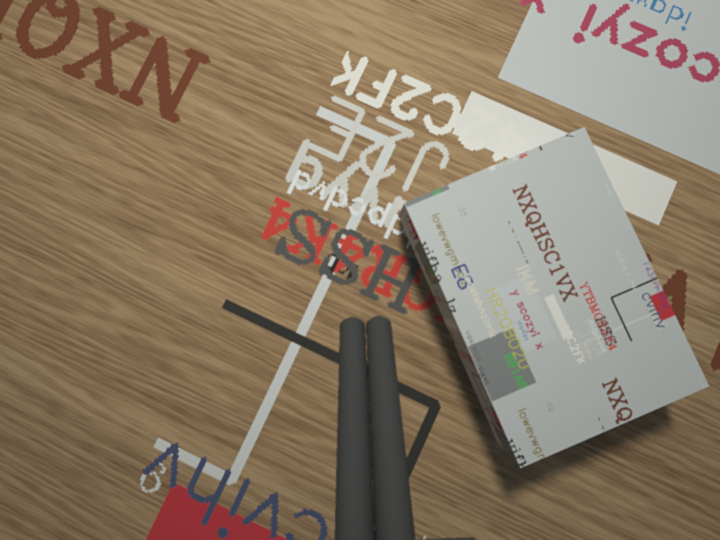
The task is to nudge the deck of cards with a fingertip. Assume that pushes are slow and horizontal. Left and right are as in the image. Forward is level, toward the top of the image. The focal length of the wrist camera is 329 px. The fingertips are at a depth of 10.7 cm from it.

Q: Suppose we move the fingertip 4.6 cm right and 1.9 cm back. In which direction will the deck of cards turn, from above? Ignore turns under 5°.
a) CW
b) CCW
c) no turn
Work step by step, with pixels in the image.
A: The push goes from [365, 330] to [510, 389].
In the image, it goes mostly right.
The center of mass is at [538, 292].
The push's line passes below the center of mass.
Pushing right, below the center of mass, turns it counterclockwise.
Answer: b
